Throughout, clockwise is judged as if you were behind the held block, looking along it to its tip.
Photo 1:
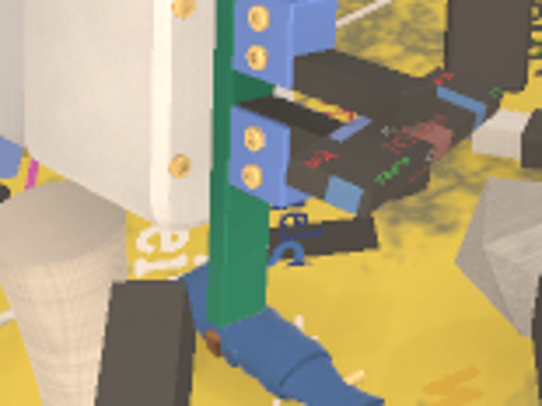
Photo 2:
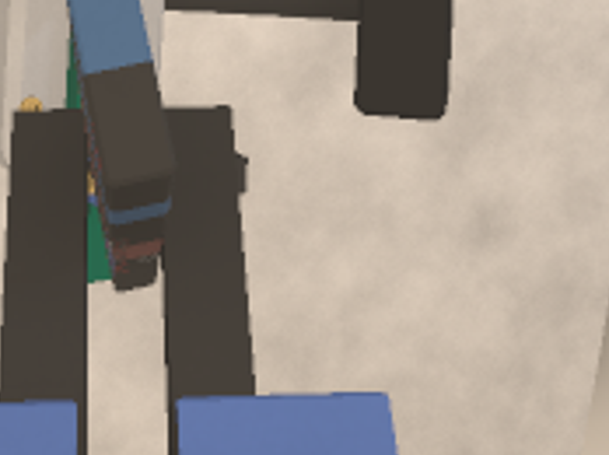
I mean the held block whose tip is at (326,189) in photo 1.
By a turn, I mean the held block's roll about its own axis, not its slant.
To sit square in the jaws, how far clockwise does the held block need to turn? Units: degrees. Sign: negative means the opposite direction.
11

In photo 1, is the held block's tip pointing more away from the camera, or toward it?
Toward

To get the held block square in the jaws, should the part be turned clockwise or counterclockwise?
Clockwise
